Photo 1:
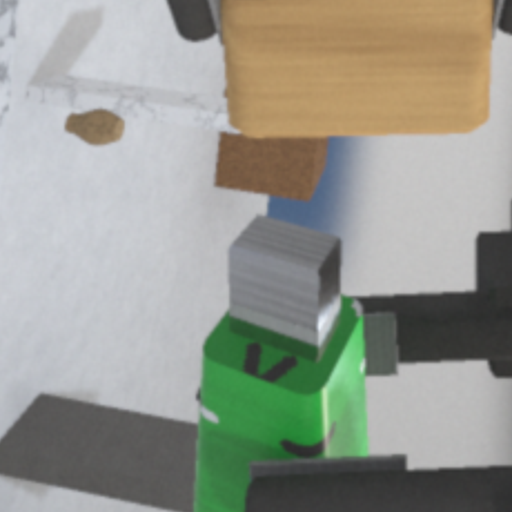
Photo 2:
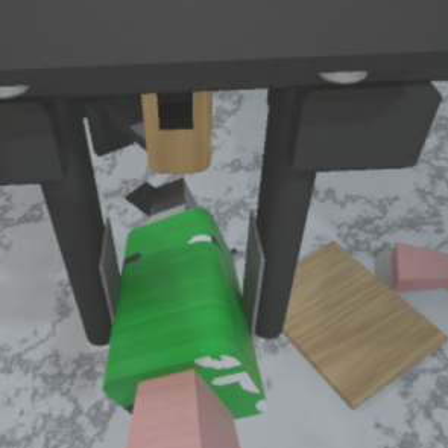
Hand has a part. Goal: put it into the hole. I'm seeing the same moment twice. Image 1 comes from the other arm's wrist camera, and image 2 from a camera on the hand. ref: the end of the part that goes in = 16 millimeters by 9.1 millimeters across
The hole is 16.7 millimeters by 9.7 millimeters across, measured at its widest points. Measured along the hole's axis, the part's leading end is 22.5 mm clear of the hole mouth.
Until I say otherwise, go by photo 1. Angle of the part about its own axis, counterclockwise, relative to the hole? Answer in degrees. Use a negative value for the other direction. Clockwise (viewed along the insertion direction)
21
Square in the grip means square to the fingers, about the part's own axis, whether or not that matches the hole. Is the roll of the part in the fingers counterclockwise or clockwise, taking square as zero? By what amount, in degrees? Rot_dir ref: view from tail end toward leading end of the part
counterclockwise, 21°
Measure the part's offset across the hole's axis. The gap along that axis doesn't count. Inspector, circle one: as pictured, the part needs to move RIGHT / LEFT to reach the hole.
Right
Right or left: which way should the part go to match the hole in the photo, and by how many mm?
Right, 17.2 mm
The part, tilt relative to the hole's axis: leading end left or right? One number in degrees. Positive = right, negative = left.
3
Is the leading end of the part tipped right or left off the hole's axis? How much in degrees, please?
right, 3°
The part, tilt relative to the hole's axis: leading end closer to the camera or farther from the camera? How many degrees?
0°
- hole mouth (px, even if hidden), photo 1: (390, 111)
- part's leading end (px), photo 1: (285, 240)
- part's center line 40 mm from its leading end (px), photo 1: (285, 437)
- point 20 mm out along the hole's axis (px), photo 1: (391, 225)
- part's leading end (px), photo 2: (179, 204)
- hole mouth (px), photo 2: (175, 101)
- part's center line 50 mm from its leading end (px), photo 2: (187, 372)
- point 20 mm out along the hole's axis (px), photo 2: (176, 140)
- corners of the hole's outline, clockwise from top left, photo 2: (154, 70), (192, 68), (193, 129), (159, 130)
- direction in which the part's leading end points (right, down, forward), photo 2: [-0.04, -0.78, 0.63]
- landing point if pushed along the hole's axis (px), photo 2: (177, 157)
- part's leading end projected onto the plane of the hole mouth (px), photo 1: (279, 113)
